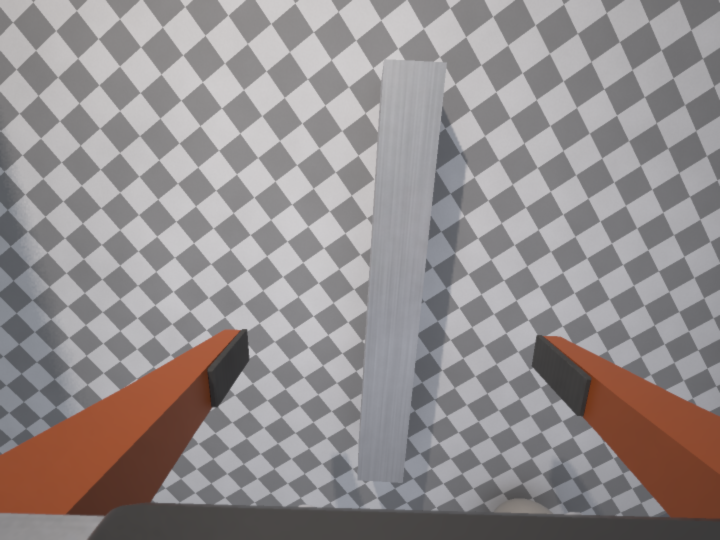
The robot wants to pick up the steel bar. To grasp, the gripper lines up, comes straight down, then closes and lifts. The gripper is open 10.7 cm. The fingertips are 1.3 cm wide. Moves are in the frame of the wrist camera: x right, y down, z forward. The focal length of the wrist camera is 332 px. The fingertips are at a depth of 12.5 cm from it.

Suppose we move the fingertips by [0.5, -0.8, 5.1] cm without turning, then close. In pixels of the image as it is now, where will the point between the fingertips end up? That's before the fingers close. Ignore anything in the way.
[390, 309]

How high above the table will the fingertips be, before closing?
1.6 cm

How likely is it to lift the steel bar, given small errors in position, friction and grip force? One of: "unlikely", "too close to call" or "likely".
likely

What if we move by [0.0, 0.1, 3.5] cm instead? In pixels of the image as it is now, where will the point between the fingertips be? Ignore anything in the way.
[383, 333]

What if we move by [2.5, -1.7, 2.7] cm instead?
[438, 296]
